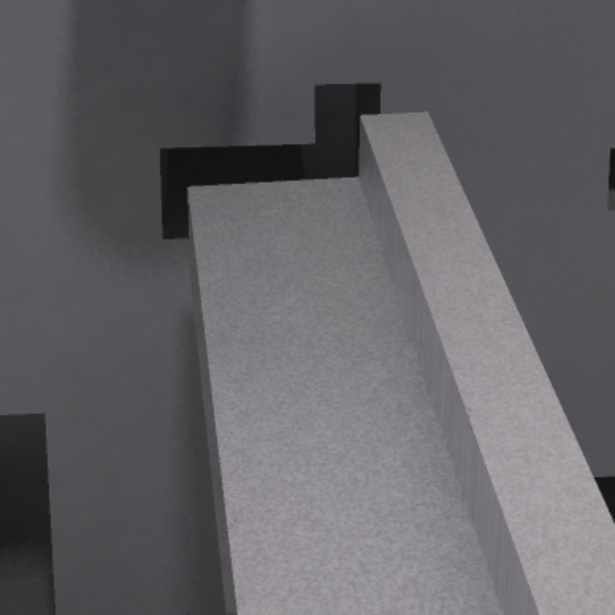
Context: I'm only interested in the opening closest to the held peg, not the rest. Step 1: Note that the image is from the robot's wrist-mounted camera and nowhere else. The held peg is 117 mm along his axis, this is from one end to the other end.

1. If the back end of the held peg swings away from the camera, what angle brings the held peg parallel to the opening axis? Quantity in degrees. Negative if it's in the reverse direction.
-7.7

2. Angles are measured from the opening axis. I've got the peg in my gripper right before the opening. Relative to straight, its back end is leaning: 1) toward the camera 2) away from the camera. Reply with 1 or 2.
2

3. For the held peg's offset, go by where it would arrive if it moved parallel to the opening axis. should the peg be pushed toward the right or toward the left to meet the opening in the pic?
toward the left

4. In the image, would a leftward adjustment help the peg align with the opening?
Yes
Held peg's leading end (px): [307, 225]

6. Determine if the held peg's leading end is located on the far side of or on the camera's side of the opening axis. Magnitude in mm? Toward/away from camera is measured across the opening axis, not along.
3.3 mm to the camera's side

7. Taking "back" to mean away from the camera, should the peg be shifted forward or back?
back
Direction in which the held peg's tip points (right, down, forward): [-0.15, -0.37, 0.92]

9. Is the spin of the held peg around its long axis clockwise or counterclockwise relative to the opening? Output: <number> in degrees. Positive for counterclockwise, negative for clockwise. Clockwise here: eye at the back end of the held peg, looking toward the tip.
0.0
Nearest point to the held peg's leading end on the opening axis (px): [277, 249]
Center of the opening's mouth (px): [271, 190]

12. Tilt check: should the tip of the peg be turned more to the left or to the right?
right

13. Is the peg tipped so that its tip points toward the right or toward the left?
Its tip points toward the left.
